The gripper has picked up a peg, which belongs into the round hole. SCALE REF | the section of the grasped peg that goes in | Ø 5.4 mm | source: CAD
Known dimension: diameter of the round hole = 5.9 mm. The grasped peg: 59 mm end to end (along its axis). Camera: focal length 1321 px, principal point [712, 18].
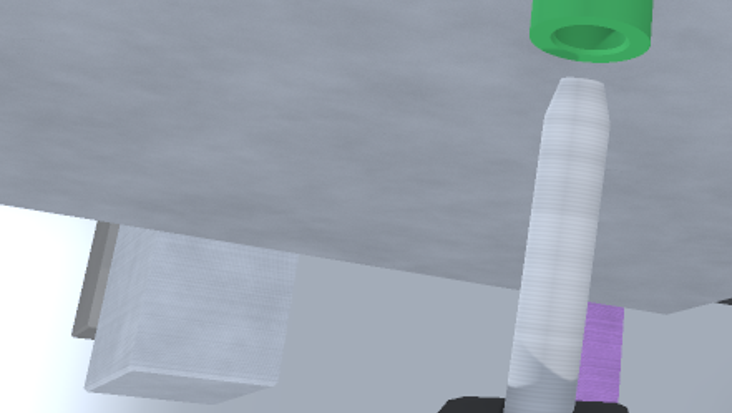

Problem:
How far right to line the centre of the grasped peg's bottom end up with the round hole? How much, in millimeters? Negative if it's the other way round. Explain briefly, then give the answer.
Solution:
Leading end at [582, 81], round hole at [590, 40]
Gap along the axis ≈ 3.5 mm
Pushed straight in, it lands at [585, 42]
Its miss has a component of 4.2 px left
Scale that way ≈ 12.13 px/mm
Offset = 4.2 / 12.13 = 0.3 mm
Answer: 0.3

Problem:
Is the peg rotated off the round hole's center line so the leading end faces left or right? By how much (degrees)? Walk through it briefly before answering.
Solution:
Leading end at [582, 81]
20 mm back along its center line: [549, 331]
If it were straight, that would be at [562, 328]
The difference has a component of 13.0 px left
At about 13.01 px/mm, that's 13.0 / 13.01 = 1.0 mm
Its back end leans asin(1.0 / 20) = 3° that way, so its leading end points right
Answer: right, 3 degrees

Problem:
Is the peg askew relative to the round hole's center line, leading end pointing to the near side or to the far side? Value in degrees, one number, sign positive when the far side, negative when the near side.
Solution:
-11
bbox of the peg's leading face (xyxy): [561, 77, 604, 86]
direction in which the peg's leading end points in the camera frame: [0.11, -0.97, 0.22]
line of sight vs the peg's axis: 81 degrees
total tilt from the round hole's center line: 12 degrees
